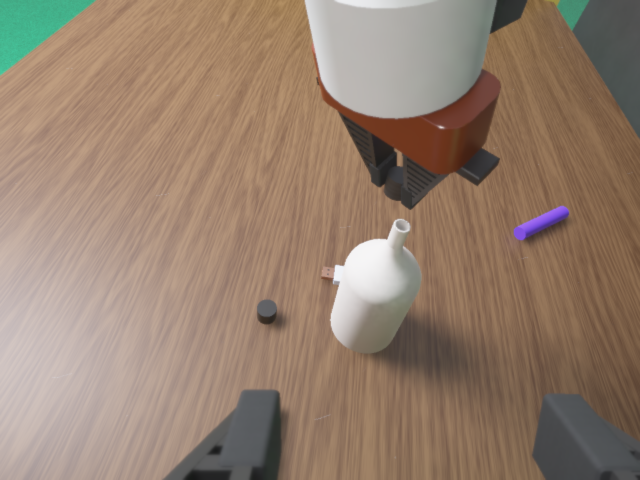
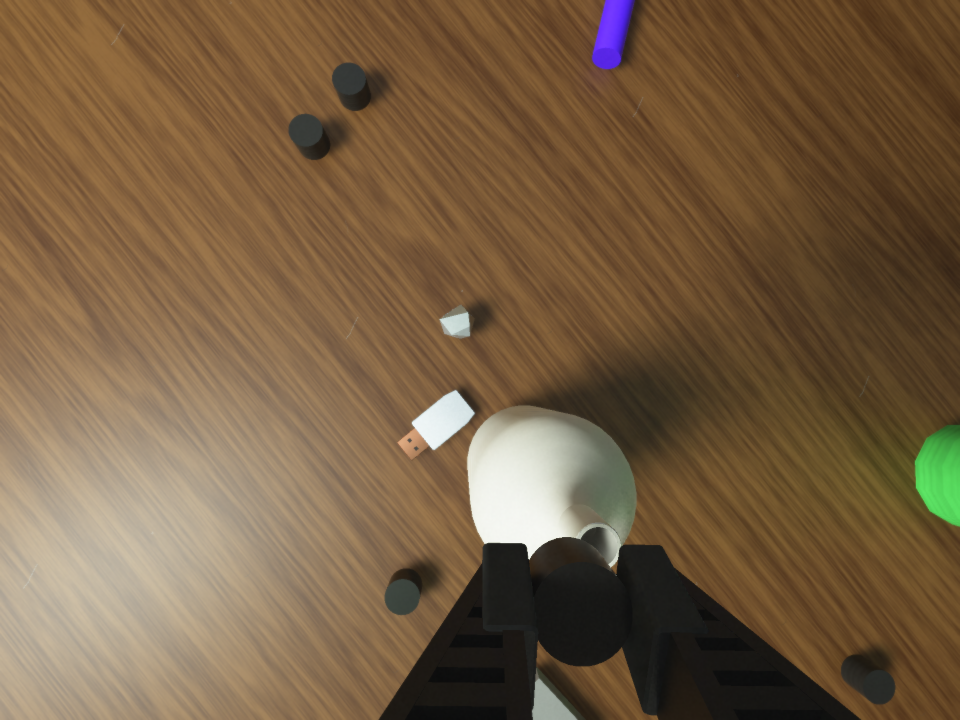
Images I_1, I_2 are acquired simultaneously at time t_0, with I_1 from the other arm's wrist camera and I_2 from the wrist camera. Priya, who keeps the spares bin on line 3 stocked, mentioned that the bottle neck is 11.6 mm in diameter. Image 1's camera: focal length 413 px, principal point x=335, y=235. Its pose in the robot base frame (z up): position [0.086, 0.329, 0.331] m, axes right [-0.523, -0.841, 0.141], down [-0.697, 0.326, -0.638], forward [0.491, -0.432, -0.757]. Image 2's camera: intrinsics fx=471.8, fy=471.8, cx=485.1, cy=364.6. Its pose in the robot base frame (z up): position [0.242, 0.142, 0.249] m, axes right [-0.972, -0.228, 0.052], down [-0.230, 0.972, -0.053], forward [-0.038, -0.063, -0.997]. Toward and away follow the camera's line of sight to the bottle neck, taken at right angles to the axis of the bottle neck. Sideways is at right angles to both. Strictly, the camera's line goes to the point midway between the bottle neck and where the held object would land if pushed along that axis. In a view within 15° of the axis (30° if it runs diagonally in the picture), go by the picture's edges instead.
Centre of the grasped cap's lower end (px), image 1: x=396, y=192
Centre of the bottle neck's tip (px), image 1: x=402, y=225
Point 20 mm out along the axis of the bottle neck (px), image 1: x=410, y=204
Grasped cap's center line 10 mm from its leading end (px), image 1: x=400, y=180
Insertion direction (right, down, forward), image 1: [-0.14, 0.64, 0.76]
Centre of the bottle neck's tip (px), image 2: x=598, y=547
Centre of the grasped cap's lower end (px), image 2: x=566, y=580
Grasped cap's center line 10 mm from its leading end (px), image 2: x=576, y=602
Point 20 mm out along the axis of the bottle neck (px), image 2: x=627, y=580
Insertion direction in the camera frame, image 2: [-0.05, 0.05, 1.00]
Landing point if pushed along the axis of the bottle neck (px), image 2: x=547, y=546
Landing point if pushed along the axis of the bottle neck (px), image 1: x=388, y=214
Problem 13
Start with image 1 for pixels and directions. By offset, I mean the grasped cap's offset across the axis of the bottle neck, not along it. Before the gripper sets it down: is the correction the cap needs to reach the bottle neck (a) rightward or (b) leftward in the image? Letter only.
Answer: a
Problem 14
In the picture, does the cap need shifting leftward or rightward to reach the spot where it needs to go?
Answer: It needs shifting rightward.
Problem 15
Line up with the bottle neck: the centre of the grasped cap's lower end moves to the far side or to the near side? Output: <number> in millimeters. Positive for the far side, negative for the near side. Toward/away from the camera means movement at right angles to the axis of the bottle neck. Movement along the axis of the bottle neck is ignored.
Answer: -6
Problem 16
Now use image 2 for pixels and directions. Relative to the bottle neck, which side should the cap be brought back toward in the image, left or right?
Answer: Right
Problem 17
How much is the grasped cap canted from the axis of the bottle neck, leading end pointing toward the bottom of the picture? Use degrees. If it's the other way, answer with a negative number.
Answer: 0.5
